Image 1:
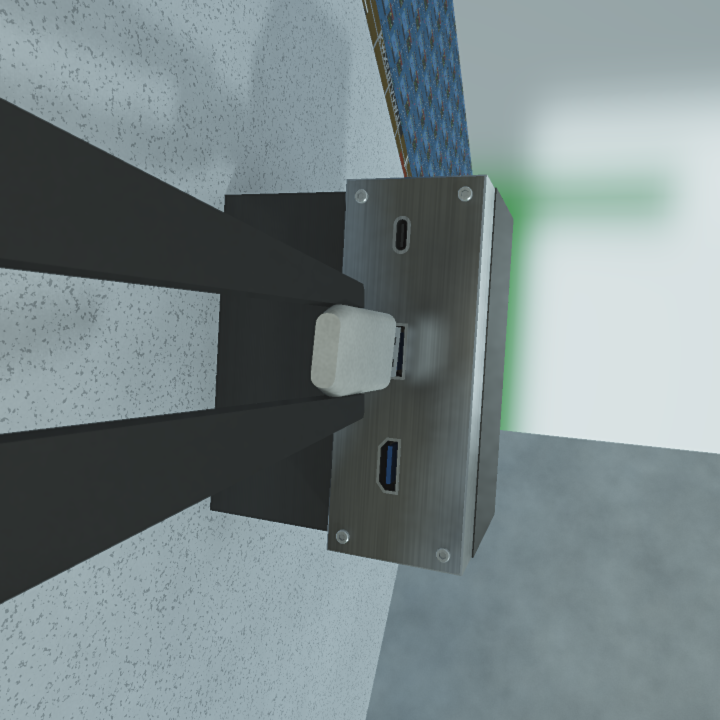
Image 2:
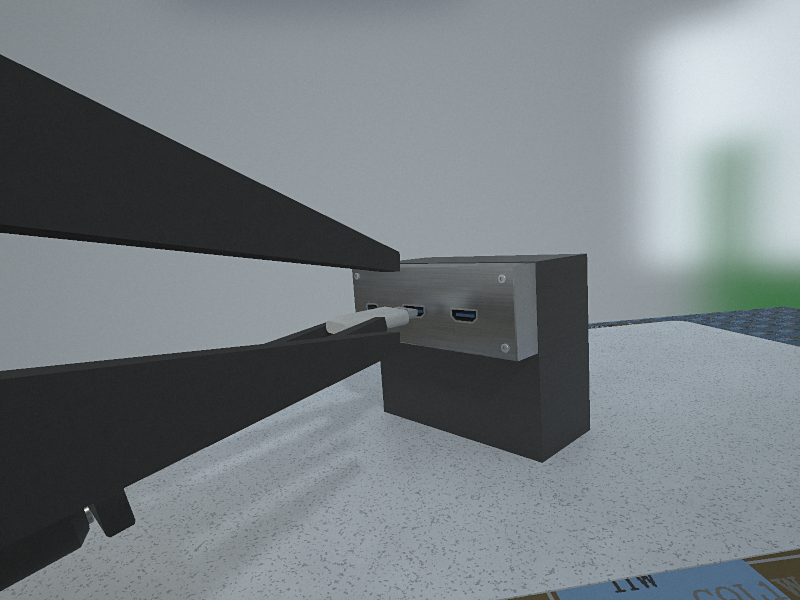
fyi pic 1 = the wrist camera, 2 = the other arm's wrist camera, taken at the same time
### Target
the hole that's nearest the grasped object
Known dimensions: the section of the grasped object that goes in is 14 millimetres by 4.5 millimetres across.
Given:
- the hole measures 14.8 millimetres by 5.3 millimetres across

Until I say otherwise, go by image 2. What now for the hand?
Roll the grasped object 2° anticlockwise, as seen from its back end. Then push it straight in.
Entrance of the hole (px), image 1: (394, 351)
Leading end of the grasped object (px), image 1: (391, 351)
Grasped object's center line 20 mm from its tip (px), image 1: (367, 351)
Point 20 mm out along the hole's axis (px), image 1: (372, 352)
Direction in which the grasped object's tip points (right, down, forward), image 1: [0.34, 0.00, 0.94]
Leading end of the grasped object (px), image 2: (408, 312)
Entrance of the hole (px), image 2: (413, 311)
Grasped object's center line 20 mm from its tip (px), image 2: (379, 318)
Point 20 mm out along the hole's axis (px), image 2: (385, 317)
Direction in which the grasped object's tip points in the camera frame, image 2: [0.73, -0.15, 0.66]
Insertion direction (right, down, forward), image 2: [0.72, -0.14, 0.68]
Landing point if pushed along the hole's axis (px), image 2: (413, 311)
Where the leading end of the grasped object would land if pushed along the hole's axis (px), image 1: (394, 351)
